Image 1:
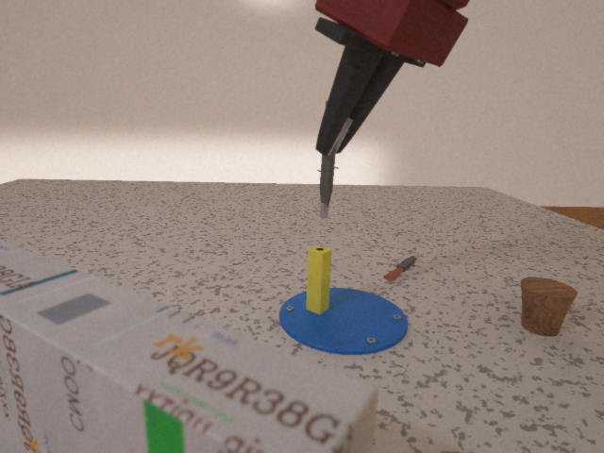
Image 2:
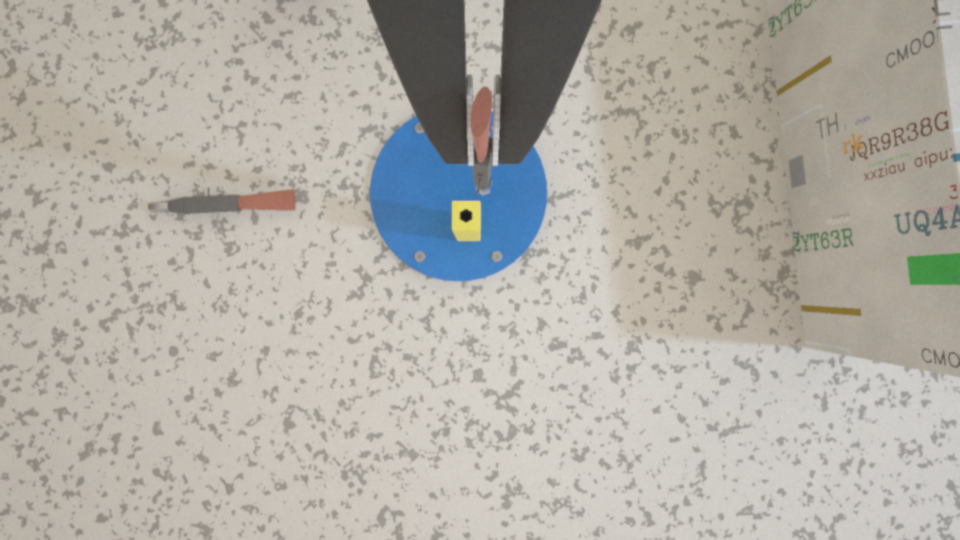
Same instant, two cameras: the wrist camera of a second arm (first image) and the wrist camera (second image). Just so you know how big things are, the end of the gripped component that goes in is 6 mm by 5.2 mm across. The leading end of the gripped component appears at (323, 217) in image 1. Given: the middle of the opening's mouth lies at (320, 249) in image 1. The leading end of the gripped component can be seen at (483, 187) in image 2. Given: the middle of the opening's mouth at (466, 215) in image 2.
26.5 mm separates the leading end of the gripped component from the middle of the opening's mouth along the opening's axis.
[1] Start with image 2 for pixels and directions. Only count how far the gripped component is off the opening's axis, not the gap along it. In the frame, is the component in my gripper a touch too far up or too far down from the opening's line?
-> up
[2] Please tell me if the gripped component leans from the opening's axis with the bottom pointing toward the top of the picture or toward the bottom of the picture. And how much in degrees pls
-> Down, 1 deg
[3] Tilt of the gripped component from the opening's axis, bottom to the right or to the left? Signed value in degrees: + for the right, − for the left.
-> 1
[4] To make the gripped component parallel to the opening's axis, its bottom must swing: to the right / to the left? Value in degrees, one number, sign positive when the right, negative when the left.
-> -1
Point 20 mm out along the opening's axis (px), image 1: (321, 222)
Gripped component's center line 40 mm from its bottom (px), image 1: (328, 158)
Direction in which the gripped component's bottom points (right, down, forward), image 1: [-0.06, 0.96, 0.28]
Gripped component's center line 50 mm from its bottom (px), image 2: (482, 146)
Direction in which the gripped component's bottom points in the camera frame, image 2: [0.02, 0.06, 1.00]
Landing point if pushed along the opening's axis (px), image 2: (483, 199)
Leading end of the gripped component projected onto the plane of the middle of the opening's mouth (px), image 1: (322, 254)
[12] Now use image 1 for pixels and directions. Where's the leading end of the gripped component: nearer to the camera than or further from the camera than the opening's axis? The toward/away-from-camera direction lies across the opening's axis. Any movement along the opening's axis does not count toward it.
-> Nearer
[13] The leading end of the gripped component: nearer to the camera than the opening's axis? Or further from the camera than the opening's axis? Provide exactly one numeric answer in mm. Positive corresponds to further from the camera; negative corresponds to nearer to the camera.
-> -9.9
